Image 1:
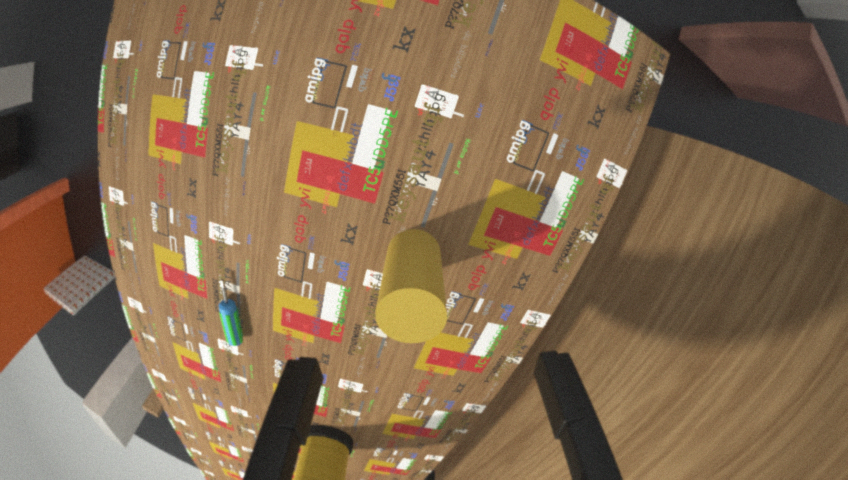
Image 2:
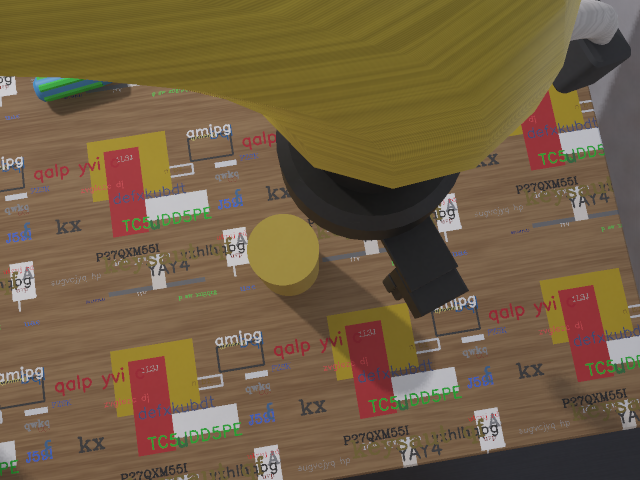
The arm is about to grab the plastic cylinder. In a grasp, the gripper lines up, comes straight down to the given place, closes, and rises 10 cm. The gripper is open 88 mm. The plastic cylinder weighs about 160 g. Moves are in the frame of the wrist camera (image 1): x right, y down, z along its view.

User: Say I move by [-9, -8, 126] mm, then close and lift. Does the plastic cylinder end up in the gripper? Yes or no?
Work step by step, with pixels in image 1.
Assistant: Open fingertips: [358, 297] and [471, 294]
Their height above the table: 64 mm
Way in: clear.
The fingers overlap it by 29 mm from their tips.
Width at the pads: 49 mm
Once gripped, the pads press on it head-on.
Weight: about 160 g
Center of mass: [412, 280], 4 mm horizontally from the middle of where it's gripped
The pads can hold that.
Answer: Yes

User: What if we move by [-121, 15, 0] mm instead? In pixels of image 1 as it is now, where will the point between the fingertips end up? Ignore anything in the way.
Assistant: [185, 372]

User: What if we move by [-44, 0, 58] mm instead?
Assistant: [351, 328]

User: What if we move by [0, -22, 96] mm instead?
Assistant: [426, 283]

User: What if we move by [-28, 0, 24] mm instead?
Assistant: [368, 349]

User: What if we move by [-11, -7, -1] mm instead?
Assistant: [400, 355]

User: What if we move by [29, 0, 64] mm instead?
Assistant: [476, 326]

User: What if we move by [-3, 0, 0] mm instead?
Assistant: [420, 370]

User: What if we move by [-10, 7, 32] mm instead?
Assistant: [407, 358]
